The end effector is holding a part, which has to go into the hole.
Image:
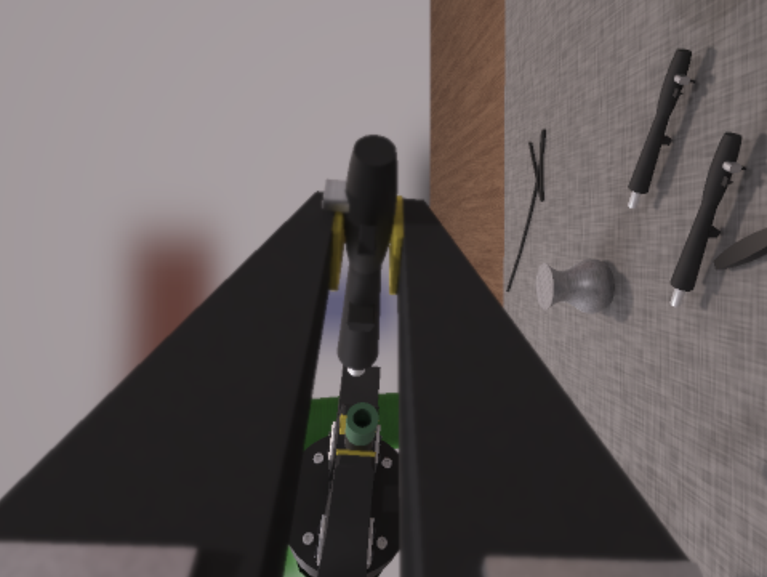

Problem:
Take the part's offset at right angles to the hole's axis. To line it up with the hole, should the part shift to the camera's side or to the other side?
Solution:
the camera's side
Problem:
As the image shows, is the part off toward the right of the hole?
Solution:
No
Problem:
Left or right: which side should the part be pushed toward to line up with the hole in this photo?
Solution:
right
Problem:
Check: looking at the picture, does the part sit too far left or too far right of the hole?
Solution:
Too far left
